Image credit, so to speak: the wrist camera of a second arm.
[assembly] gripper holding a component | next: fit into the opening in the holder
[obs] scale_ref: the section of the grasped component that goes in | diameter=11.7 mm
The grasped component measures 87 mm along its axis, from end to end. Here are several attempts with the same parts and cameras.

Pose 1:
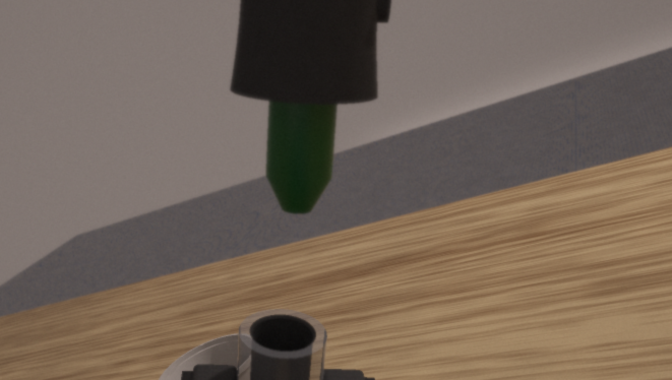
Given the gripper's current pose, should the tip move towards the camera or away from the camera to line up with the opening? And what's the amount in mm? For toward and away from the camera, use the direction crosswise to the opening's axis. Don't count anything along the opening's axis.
Away, 2.1 mm
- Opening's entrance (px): [282, 332]
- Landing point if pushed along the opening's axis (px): [287, 338]
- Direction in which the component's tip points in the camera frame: [-0.04, 0.95, 0.31]
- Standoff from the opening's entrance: 27.4 mm

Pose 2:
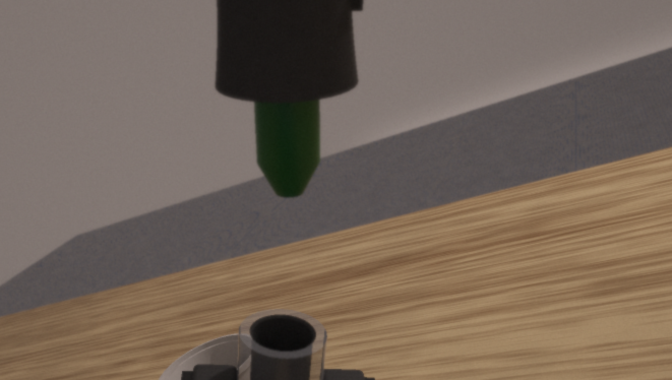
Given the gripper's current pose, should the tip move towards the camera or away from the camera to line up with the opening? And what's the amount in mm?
Towards, 4.7 mm
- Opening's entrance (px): [282, 332]
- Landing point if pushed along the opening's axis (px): [280, 319]
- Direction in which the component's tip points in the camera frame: [0.05, 0.90, 0.43]
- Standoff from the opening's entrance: 27.9 mm

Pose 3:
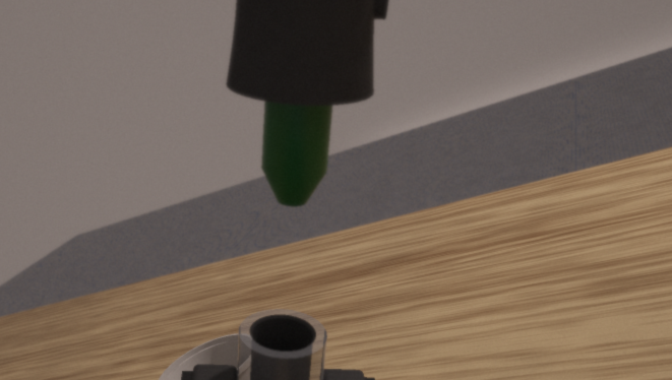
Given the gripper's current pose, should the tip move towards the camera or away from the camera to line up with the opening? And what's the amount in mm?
0.0 mm
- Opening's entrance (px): [282, 332]
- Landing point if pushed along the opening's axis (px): [282, 332]
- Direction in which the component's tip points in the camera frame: [-0.04, 0.92, 0.39]
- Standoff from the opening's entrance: 28.1 mm

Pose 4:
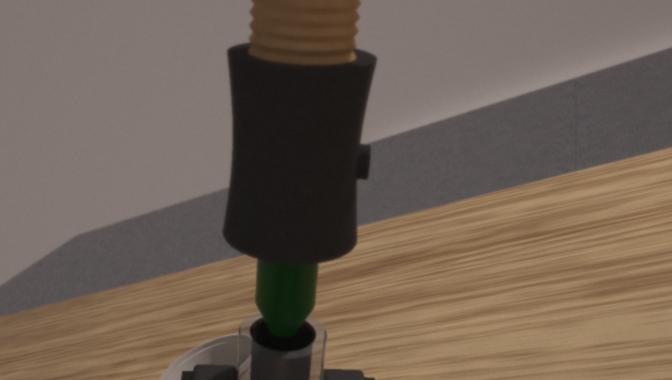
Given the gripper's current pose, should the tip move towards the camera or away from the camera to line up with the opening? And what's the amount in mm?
Towards, 0.1 mm
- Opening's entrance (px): [282, 332]
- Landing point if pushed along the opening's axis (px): [283, 331]
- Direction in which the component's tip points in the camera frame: [-0.04, 0.92, 0.39]
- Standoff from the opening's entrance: 0.6 mm

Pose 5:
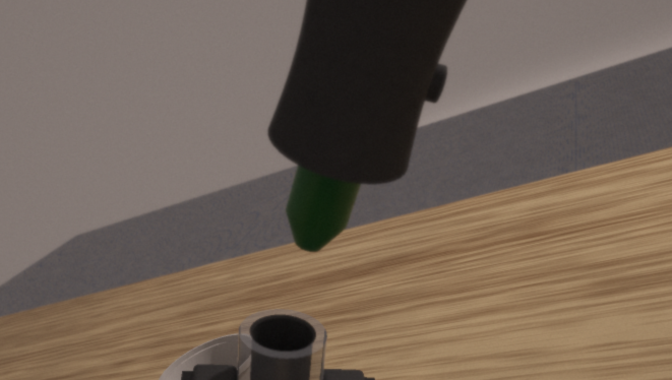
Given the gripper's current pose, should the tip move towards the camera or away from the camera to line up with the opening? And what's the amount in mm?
Towards, 1.9 mm
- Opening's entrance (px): [282, 332]
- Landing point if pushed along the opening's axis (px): [301, 328]
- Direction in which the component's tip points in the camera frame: [-0.21, 0.83, 0.52]
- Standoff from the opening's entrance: 18.9 mm

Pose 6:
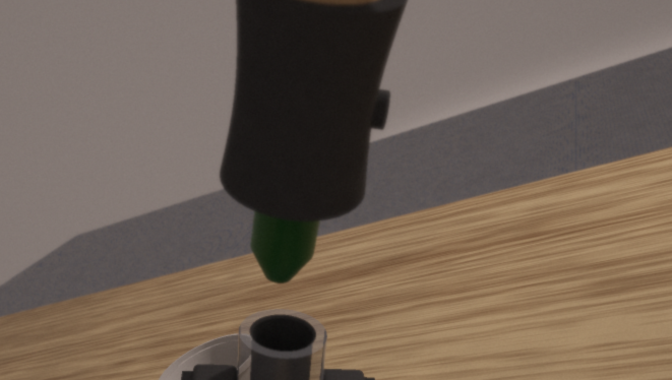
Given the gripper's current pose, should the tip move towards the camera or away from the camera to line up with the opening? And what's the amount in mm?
Away, 1.8 mm
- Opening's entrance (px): [282, 332]
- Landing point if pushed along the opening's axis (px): [274, 336]
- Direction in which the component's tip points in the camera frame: [-0.10, 0.82, 0.56]
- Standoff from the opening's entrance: 13.9 mm
